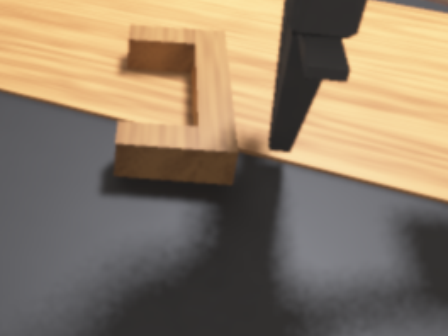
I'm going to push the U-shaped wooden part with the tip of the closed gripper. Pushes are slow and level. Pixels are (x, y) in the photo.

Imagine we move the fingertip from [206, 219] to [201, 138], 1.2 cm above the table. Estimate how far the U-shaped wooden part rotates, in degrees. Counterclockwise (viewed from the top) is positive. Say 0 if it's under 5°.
0
